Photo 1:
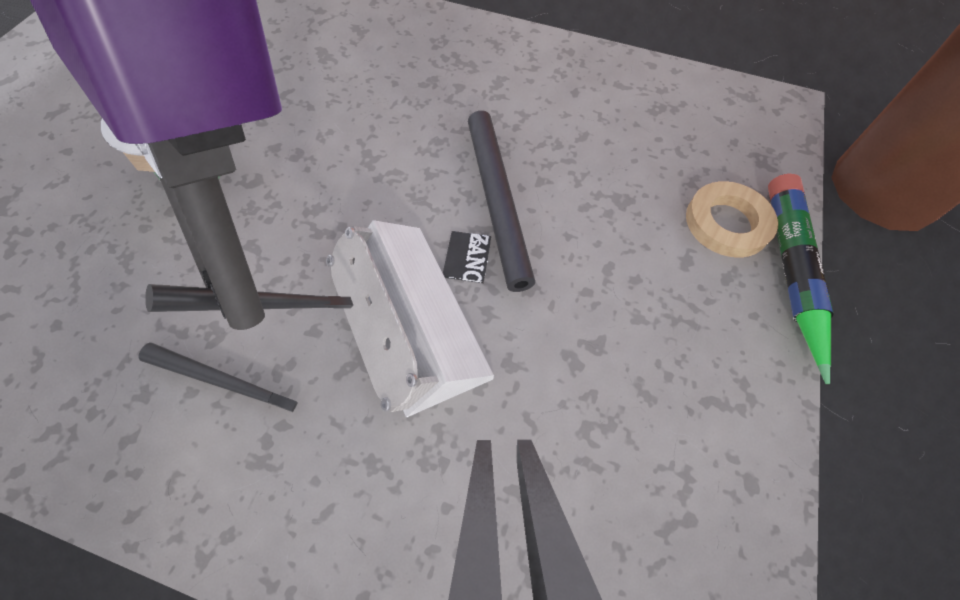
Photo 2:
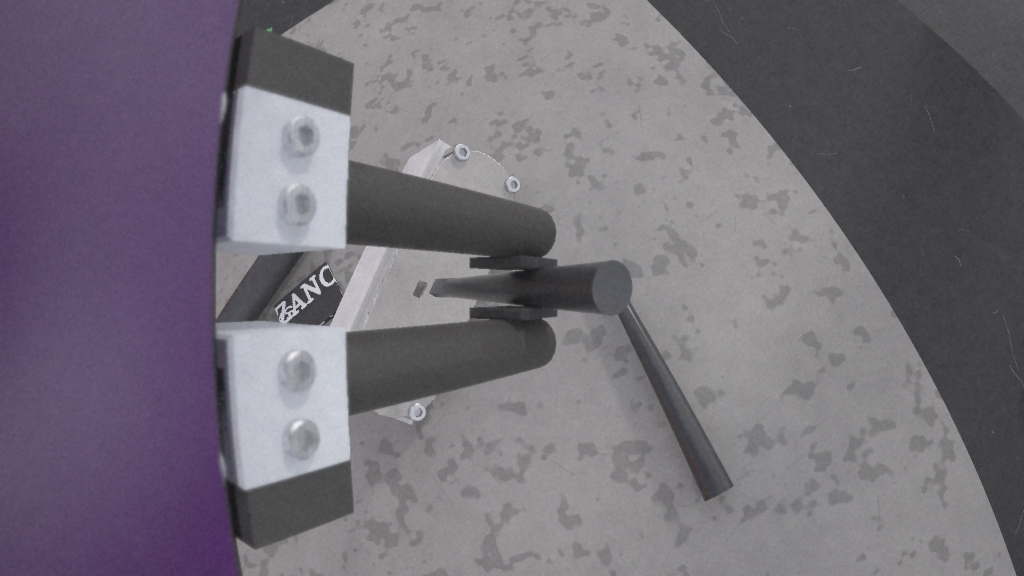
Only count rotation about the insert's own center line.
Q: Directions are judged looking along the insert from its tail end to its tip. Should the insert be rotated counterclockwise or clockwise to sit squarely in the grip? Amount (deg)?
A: 26° counterclockwise

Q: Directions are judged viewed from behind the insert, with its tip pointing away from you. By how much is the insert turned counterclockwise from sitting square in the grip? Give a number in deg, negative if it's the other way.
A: -26

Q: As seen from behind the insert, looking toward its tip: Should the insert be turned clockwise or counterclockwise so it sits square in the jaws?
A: Counterclockwise

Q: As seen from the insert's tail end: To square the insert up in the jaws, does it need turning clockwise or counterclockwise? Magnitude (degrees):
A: 26° counterclockwise
